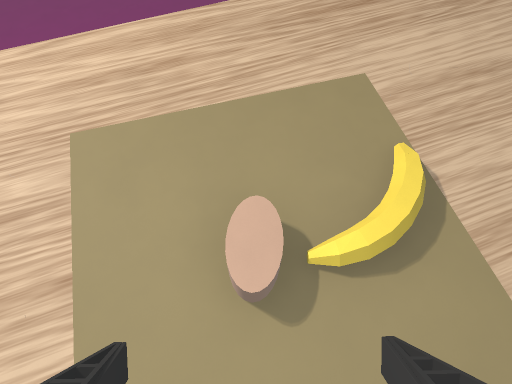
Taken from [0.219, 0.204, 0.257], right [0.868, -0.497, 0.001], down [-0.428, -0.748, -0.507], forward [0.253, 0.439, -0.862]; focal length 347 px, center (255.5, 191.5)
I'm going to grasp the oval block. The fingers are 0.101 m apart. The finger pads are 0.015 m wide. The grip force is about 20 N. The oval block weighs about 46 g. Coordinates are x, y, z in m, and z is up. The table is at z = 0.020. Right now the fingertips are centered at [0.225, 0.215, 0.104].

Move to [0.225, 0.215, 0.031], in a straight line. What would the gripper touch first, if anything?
Nothing

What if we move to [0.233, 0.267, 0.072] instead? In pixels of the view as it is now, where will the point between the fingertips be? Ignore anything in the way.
[220, 264]

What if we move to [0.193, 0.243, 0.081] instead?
[165, 343]

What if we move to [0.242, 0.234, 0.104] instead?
[267, 295]

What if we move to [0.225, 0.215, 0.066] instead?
[255, 365]

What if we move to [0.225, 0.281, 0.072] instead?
[197, 251]

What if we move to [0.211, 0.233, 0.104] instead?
[205, 334]

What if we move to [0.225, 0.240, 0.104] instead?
[226, 302]

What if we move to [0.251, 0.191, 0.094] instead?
[337, 381]
